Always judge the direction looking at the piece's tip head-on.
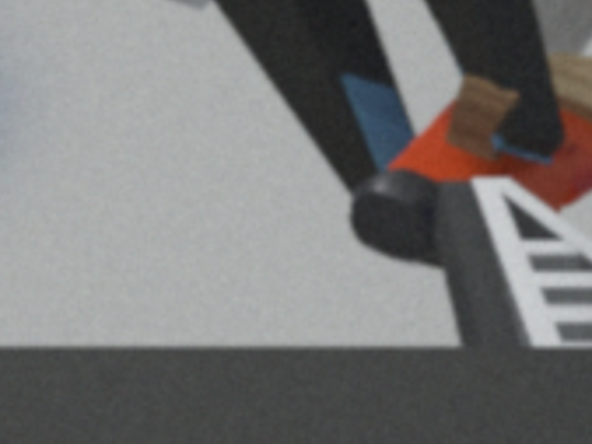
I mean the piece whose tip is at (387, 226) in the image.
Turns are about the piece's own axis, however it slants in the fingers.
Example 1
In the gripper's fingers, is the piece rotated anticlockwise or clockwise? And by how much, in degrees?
24° anticlockwise
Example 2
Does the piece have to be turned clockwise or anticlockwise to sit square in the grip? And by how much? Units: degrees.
24° clockwise
